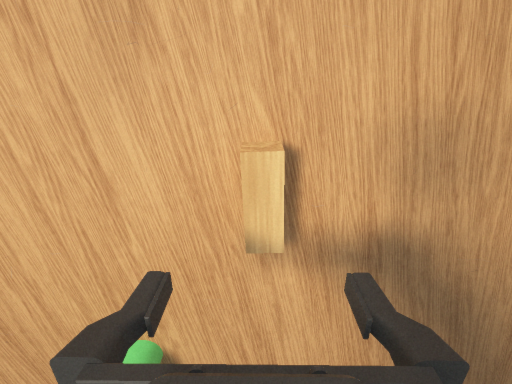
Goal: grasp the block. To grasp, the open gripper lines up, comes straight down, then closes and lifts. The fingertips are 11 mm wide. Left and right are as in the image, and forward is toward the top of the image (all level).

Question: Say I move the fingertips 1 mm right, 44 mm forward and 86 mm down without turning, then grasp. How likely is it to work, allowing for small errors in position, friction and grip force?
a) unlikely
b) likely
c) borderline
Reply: b

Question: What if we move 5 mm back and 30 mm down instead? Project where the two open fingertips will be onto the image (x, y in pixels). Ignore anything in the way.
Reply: [188, 251] and [328, 252]

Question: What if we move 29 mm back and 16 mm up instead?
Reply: [169, 355] and [347, 357]

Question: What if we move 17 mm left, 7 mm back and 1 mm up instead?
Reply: [136, 294] and [307, 295]

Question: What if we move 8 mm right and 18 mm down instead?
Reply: [196, 257] and [349, 258]

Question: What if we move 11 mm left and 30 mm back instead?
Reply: [158, 327] and [316, 328]

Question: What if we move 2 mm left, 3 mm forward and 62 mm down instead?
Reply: [196, 213] and [316, 213]

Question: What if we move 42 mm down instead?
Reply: [192, 232] and [324, 233]
